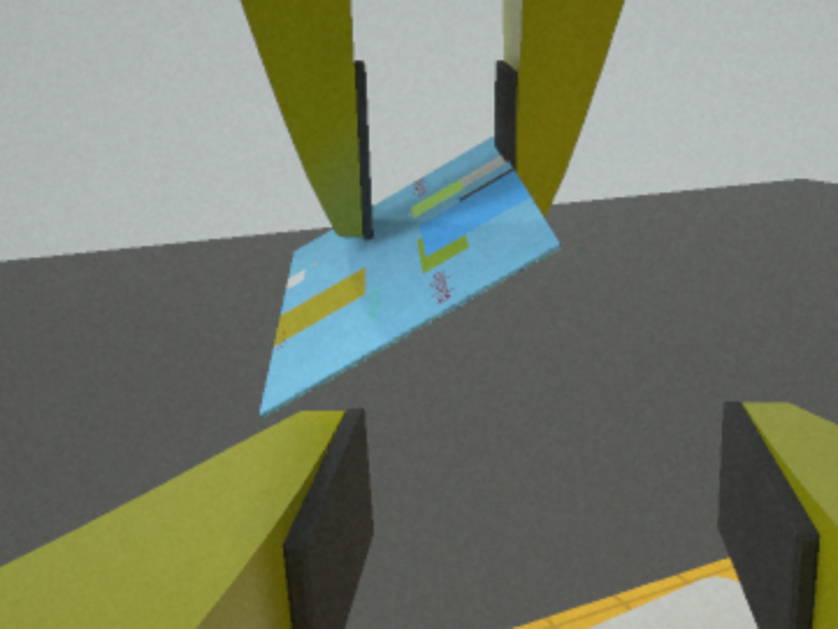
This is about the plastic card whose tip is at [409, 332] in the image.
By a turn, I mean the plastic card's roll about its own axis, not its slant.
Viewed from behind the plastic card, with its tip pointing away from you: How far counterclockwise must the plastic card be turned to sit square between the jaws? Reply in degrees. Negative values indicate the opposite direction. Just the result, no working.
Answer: 30

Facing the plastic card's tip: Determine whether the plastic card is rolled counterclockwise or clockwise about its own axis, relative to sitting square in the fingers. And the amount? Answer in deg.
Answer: 30° counterclockwise
